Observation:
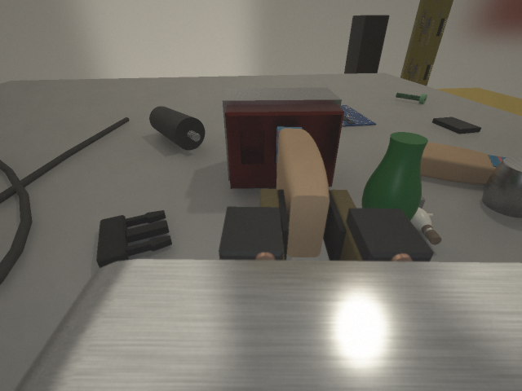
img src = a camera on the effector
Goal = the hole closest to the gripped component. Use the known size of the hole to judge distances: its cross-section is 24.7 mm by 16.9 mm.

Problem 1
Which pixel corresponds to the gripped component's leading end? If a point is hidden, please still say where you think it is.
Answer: (288,143)

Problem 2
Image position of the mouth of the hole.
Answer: (286,147)

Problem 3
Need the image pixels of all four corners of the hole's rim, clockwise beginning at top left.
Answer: (275,130), (300,130), (297,163), (274,163)

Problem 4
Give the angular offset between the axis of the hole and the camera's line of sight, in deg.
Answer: 24 deg

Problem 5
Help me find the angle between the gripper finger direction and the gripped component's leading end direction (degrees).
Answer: 0 deg

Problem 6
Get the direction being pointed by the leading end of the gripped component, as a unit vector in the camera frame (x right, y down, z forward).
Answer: [0.00, -0.54, 0.84]

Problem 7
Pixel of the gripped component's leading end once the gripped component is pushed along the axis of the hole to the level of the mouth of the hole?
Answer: (287,140)

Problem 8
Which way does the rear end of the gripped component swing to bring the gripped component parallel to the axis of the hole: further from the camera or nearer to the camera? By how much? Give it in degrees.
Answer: Further, 1 deg

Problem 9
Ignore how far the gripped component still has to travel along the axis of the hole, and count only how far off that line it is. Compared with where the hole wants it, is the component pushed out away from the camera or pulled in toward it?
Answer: Pulled in

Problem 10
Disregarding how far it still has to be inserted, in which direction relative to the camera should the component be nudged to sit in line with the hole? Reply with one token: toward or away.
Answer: away

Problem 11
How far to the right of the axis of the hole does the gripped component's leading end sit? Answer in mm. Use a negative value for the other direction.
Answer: 1.5

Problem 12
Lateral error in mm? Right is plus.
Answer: 1.5 mm

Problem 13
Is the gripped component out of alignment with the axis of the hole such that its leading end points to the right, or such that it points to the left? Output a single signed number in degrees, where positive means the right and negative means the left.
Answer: 2

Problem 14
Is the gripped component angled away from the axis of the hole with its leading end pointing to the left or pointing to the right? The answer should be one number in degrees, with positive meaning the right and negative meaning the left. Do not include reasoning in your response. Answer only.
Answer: 2

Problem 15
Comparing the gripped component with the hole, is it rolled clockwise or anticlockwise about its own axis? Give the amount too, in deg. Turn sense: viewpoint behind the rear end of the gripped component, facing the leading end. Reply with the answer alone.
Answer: Clockwise, 1 deg
